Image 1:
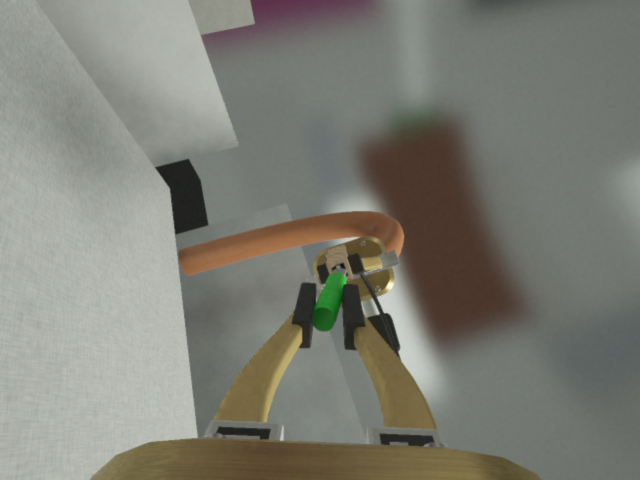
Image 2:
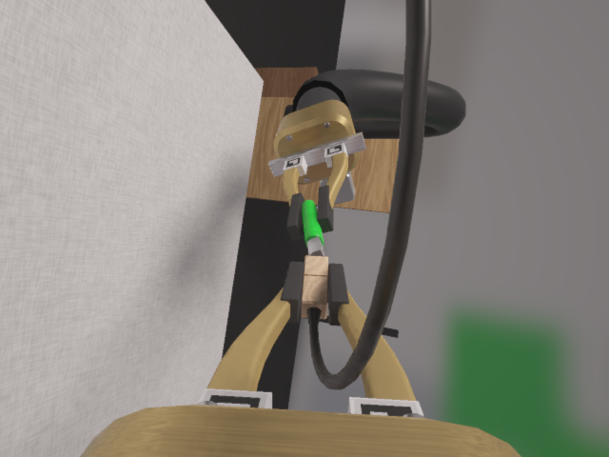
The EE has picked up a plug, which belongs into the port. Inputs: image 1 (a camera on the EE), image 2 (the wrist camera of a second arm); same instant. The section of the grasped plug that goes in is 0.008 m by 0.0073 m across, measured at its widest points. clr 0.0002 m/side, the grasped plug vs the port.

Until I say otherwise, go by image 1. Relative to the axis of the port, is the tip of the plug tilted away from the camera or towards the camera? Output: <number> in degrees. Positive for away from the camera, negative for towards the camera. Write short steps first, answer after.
Tip at (339,275)
50 mm back along its center line: (324,317)
If it were straight, that would be at (341,319)
The difference has a component of 2.1 px towards the camera
At about 2.18 px/mm, that's 2.1 / 2.18 = 1.0 mm
Its rear end leans asin(1.0 / 50) = 1° that way, so its tip points away from the camera
Final answer: +1

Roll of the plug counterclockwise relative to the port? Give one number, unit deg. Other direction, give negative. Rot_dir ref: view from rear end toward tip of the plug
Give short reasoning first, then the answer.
Across its tip, its midline runs from (333,274) to (346,275)
Matched to the port, that would run from (333,276) to (345,273)
So it's rolled about 21° clockwise
Final answer: -21
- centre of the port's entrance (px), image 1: (339,271)
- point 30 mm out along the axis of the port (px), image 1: (340,292)
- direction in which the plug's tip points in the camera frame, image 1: [0.17, -0.24, 0.95]
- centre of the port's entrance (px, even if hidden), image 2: (316,264)
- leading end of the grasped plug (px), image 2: (316,256)
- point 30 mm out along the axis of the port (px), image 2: (318,229)
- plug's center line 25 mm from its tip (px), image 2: (312,230)
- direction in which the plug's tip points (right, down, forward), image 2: [0.08, 0.58, -0.81]
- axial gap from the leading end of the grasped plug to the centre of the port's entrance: 6.1 mm
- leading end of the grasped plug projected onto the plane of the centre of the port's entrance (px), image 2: (316,264)
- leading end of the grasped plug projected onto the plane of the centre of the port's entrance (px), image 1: (339,271)

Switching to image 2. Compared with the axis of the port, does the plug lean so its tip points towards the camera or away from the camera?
towards
